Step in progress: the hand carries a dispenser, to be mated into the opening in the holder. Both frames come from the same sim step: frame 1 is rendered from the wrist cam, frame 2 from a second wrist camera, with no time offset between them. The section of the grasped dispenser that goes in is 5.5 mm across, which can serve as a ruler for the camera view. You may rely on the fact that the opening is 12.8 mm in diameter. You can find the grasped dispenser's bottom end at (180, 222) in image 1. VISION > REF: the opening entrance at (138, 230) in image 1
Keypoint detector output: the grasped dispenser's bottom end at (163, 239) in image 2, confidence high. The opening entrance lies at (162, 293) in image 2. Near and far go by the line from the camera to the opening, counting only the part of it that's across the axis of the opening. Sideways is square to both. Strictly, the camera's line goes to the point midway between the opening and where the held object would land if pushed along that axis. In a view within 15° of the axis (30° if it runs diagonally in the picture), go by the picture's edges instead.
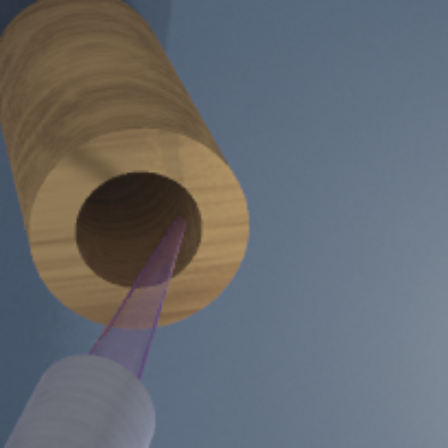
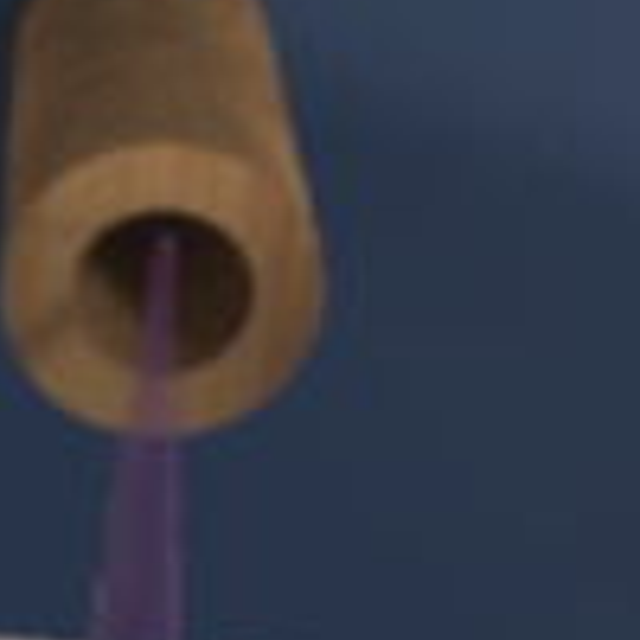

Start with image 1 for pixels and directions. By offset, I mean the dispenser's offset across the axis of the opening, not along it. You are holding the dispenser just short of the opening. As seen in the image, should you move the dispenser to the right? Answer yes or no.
No

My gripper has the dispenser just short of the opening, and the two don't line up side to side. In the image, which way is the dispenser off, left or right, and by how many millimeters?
Right, 4.2 mm

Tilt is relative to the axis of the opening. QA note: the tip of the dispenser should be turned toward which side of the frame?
Left

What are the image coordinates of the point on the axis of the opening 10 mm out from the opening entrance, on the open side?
(156, 275)

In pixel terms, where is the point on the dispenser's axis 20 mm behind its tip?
(138, 313)

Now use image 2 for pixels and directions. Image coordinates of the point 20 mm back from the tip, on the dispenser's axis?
(147, 469)

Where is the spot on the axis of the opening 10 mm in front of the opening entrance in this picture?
(167, 360)

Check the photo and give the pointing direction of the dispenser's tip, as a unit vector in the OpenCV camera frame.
[0.08, -0.71, 0.70]

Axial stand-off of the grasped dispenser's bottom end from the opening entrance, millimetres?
0.3 mm

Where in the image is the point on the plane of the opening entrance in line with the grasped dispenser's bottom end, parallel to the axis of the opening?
(163, 237)

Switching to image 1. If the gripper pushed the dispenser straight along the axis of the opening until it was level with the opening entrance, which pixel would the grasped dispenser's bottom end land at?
(180, 220)

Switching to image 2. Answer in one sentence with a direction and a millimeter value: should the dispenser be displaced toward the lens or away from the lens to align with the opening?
It should be displaced 4.2 mm away from the lens.

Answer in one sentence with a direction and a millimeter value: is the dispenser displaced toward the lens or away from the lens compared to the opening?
It is displaced 4.2 mm toward the lens.
